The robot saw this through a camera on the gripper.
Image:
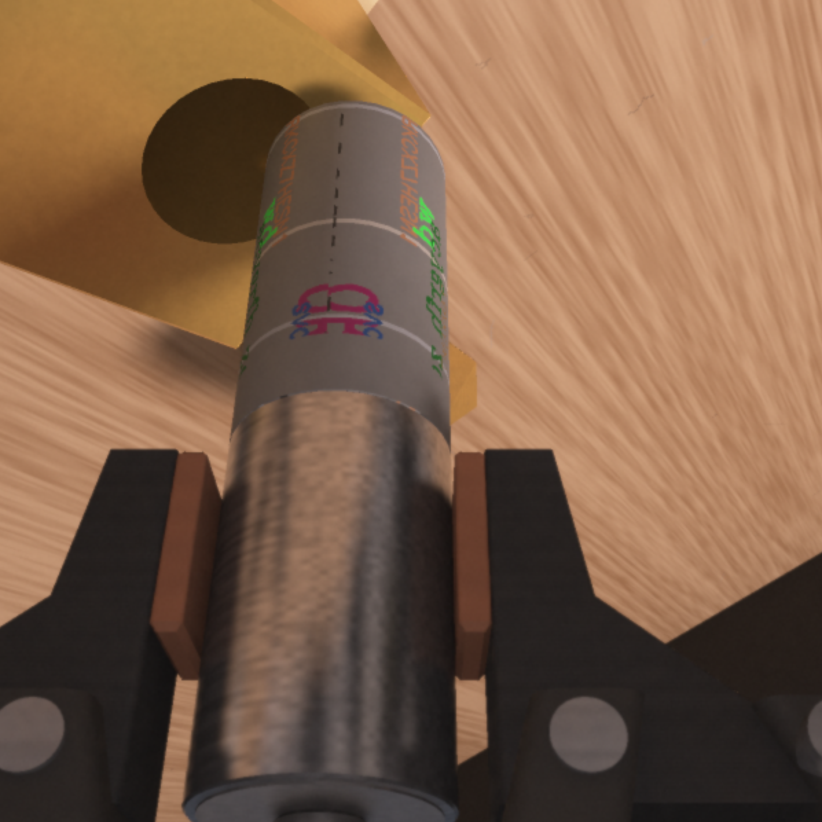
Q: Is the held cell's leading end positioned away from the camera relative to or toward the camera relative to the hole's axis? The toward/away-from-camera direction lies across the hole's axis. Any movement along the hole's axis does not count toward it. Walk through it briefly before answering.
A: Tip at (356, 179), hole at (236, 167)
Gap along the axis ≈ 4.5 mm
Pushed straight in, it lands at (341, 152)
Its miss has a component of 35.3 px away from the camera
Scale that way ≈ 8.21 px/mm
Offset = 35.3 / 8.21 = 4.3 mm
Answer: away

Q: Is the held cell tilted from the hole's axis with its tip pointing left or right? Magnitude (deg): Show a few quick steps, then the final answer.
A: Tip at (356, 179)
50 mm back along its center line: (332, 617)
If it were straight, that would be at (570, 577)
The difference has a component of 230.5 px left
At about 13.2 px/mm, that's 230.5 / 13.2 = 17.5 mm
Its tail end leans asin(17.5 / 50) = 20° that way, so its tip points right
Answer: 20° right

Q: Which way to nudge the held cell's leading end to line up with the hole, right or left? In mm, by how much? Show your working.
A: Tip at (356, 179), hole at (236, 167)
Gap along the axis ≈ 4.5 mm
Pushed straight in, it lands at (341, 152)
Its miss has a component of 100.9 px right
Scale that way ≈ 9.7 px/mm
Offset = 100.9 / 9.7 = 10.4 mm
Answer: 10.4 mm left

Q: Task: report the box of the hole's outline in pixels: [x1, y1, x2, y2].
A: [142, 78, 325, 243]

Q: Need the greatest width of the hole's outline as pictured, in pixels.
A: 187

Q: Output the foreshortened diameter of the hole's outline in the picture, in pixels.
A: 161

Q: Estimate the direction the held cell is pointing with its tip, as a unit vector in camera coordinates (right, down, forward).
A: [0.00, -0.85, 0.53]

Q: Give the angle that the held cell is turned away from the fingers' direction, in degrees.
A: 0

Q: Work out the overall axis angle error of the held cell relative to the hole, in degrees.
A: 21
